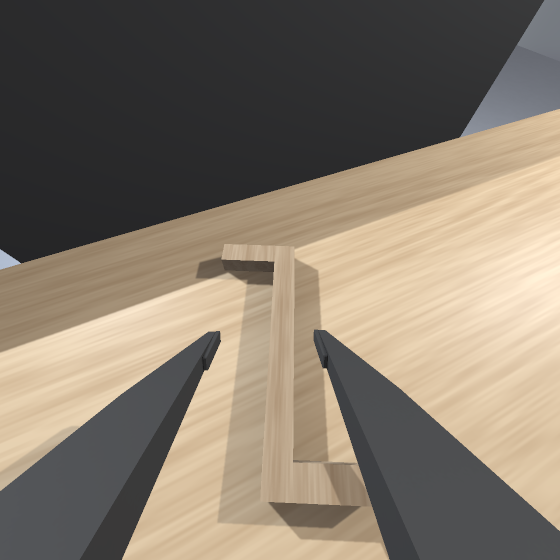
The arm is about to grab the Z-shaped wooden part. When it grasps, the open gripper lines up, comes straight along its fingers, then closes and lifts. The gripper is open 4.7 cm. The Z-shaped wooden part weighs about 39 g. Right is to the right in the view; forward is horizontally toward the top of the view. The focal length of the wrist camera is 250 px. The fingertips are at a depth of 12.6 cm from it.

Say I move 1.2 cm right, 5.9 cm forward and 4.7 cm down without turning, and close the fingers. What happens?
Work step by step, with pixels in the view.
Open fingertips: (257, 284) and (316, 283)
Their height above the table: 1.1 cm
Way in: clear.
The fingers overlap it by 1.0 cm from their tips.
Width at the pads: 1.6 cm
Once gripped, the pads press on it head-on.
Weight: about 39 g
Center of mass: (281, 344)
The pads can hold that.
Answer: It's held firmly, and lifts cleanly.
